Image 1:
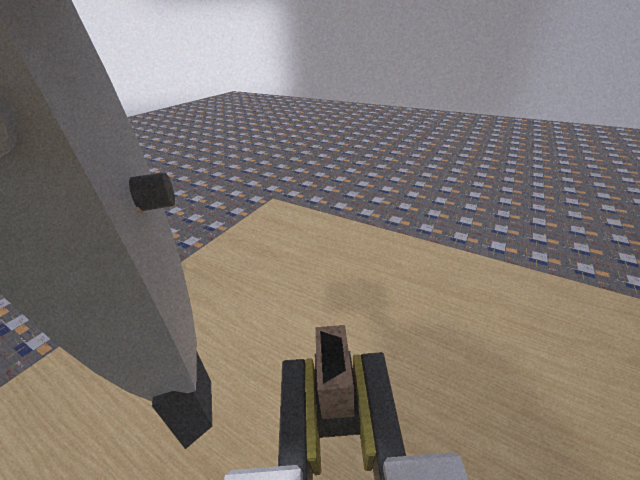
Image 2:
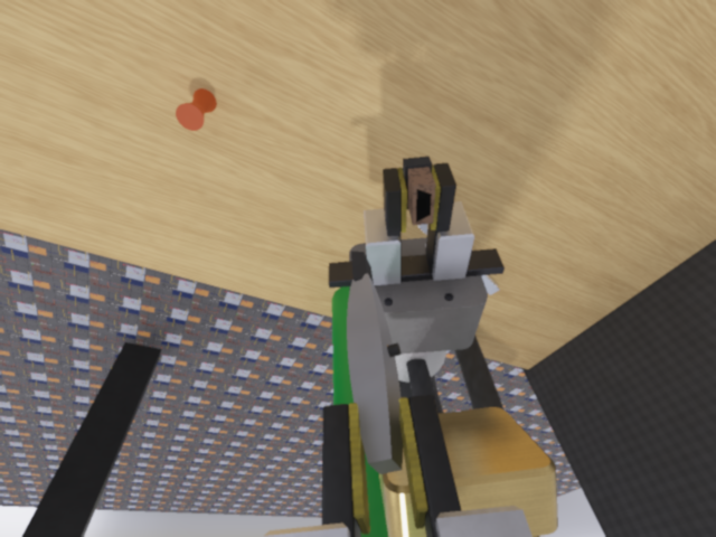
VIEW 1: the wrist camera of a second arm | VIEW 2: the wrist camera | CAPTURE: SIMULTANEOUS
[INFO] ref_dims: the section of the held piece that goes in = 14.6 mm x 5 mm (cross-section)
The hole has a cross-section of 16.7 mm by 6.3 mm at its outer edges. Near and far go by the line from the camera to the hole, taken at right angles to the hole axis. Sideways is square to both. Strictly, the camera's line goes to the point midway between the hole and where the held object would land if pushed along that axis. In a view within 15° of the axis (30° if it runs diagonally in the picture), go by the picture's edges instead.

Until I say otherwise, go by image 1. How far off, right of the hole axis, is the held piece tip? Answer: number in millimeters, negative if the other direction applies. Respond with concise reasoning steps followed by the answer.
Tip at (200, 407), hole at (332, 354)
Gap along the axis ≈ 12.0 mm
Pushed straight in, it lands at (216, 433)
Its miss has a component of 133.6 px left
Scale that way ≈ 4.08 px/mm
Offset = 133.6 / 4.08 = 32.7 mm
Answer: -32.7

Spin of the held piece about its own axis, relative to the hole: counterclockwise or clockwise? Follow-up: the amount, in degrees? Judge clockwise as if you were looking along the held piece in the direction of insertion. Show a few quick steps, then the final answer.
Across its tip, its midline runs from (188, 411) to (212, 403)
Matched to the hole, that would run from (188, 408) to (211, 407)
So it's rolled about 15° counterclockwise
Answer: counterclockwise, 15 deg

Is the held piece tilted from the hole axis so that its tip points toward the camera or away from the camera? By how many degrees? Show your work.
If it were straight, the held piece would be seen about 34° from end-on
It's seen about 32° from end-on
Its rear end leans 34 - 32 = 2° toward the camera, so its tip points away from the camera
Answer: away, 2 deg

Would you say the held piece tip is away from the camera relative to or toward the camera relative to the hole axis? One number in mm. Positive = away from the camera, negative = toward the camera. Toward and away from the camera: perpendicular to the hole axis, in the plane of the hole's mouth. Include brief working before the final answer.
Image 1: tip at (200, 407), hole at (332, 354)
Image 2: tip at (362, 260), hole at (423, 205)
Let g be the gap along the axis, d the offset away from image 1's camera, and s the offset to the right in image 1
s ≈ -32.8 mm
In image 1 it looks -8.2 mm out along the axis: 0.55 g + 0.79 d + 0.27 s = -8.2
In image 2 it looks 13.8 mm out along the axis: 0.54 g - 0.84 d - 0.03 s = 13.8
Solving: g = 12.0 mm, d = -7.5 mm
Answer: -7.5
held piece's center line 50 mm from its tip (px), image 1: (76, 192)
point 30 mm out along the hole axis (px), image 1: (325, 274)
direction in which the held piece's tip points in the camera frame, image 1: [0.03, 0.80, 0.60]
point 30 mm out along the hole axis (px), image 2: (437, 248)
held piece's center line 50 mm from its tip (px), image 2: (373, 359)
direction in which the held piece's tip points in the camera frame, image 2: [-0.07, -0.67, 0.74]
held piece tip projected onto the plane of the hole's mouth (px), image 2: (361, 244)

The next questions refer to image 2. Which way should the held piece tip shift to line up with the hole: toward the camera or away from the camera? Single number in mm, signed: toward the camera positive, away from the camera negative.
14.6

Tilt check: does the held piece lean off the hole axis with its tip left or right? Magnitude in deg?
left, 2 deg

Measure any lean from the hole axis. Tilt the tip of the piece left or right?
Right

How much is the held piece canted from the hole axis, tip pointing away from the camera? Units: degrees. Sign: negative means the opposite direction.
-1
